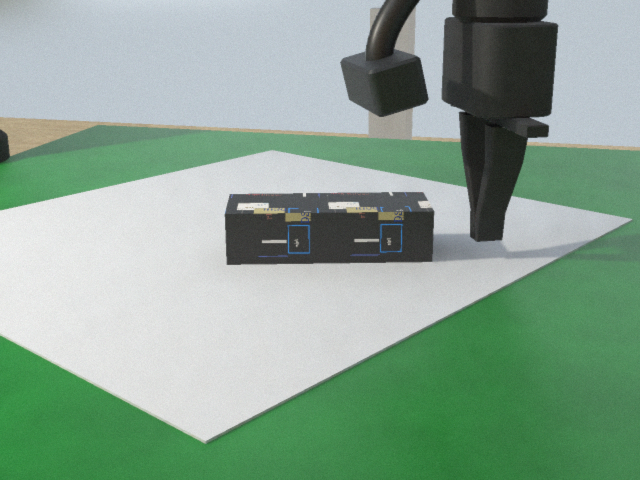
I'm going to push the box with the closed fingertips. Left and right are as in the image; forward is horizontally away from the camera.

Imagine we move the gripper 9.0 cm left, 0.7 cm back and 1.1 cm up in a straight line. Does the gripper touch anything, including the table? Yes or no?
Yes
